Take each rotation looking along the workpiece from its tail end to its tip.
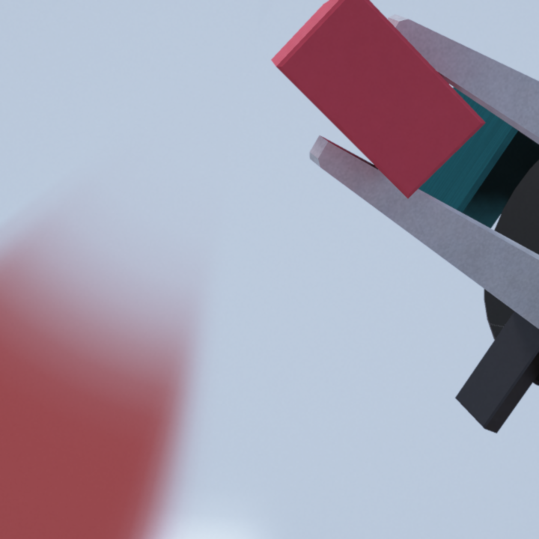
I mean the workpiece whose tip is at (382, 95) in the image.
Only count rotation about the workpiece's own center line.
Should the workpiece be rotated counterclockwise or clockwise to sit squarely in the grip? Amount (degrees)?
clockwise, 14°

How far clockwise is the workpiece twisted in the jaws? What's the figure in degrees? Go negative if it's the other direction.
-14

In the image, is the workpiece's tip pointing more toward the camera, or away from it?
toward
